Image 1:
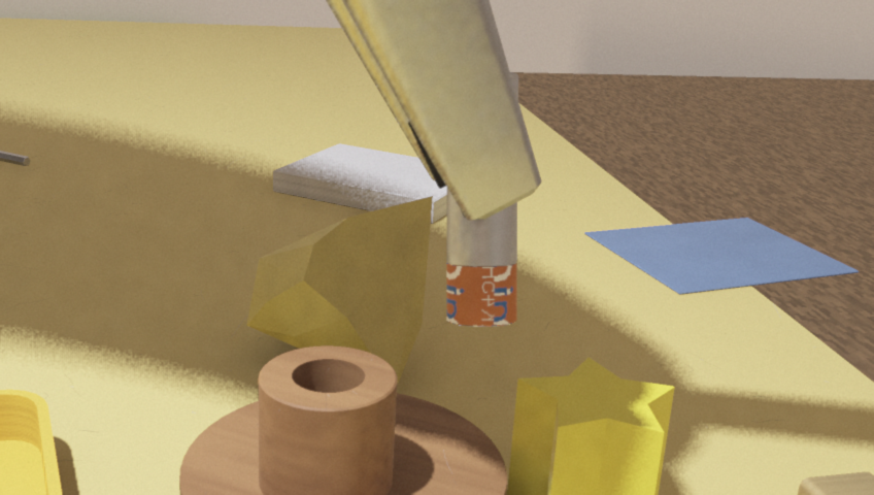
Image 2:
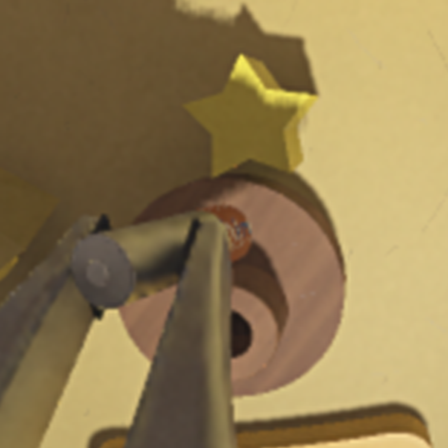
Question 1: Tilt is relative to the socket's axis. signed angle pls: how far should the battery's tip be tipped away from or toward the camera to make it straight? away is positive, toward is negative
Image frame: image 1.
+14.9°

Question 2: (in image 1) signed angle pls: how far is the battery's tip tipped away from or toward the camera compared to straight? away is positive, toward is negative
-14.9°

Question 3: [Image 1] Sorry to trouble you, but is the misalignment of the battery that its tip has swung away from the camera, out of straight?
No

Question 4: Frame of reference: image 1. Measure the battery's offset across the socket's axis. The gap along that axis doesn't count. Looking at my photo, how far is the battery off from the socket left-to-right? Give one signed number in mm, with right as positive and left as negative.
+30.6 mm

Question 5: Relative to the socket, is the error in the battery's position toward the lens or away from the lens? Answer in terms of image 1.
Away from the lens

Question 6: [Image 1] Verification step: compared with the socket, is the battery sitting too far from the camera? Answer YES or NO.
YES

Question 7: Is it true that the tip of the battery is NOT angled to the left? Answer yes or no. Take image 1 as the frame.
yes

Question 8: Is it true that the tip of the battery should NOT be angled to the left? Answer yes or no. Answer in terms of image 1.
no

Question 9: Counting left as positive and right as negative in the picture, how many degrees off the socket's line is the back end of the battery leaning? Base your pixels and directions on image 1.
3.2°
